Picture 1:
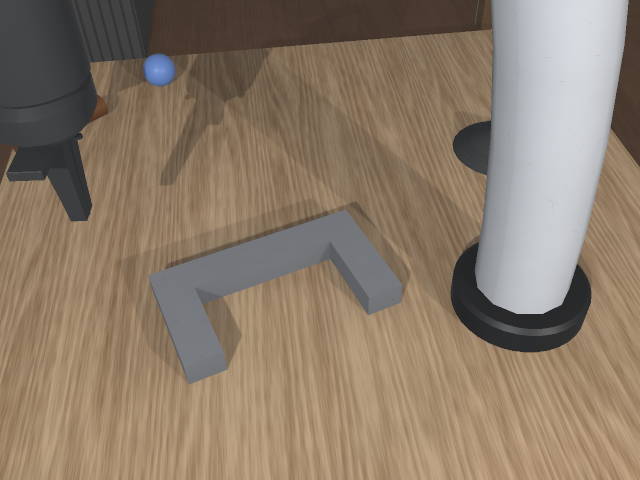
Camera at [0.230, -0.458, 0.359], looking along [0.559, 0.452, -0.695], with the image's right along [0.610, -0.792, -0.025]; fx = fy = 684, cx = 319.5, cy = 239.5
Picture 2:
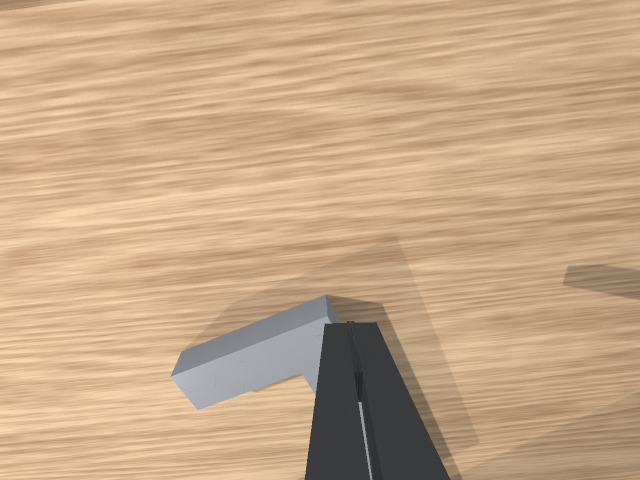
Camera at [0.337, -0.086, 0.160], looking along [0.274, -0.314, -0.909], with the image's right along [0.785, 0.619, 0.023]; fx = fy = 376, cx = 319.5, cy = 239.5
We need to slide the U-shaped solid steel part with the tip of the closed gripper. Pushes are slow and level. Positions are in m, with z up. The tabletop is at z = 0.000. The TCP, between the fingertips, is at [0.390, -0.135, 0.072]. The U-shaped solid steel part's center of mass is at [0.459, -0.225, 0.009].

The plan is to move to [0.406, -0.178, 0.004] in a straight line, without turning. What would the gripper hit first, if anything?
The U-shaped solid steel part
